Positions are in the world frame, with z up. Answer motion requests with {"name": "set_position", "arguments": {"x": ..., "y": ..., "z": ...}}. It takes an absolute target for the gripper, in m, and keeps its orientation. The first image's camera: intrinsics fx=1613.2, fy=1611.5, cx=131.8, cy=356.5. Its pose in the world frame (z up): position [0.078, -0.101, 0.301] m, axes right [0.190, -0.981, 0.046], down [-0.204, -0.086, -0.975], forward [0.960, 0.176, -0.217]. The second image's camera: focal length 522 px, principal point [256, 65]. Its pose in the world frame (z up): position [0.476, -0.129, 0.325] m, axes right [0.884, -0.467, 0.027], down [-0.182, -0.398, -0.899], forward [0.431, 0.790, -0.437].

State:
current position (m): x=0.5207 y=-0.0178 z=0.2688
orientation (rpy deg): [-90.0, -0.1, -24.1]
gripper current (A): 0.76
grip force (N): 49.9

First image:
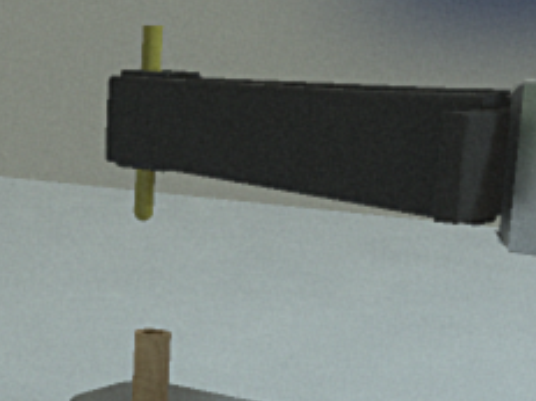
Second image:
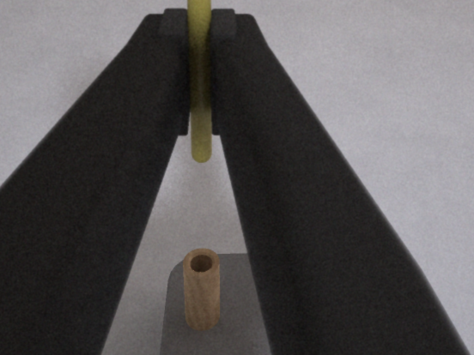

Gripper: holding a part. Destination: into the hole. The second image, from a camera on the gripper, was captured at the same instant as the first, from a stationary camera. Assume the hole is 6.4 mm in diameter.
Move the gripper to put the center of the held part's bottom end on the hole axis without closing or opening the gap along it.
{"name": "set_position", "arguments": {"x": 0.5179, "y": -0.0227, "z": 0.2688}}
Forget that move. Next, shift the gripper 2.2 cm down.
{"name": "set_position", "arguments": {"x": 0.5207, "y": -0.0178, "z": 0.2468}}
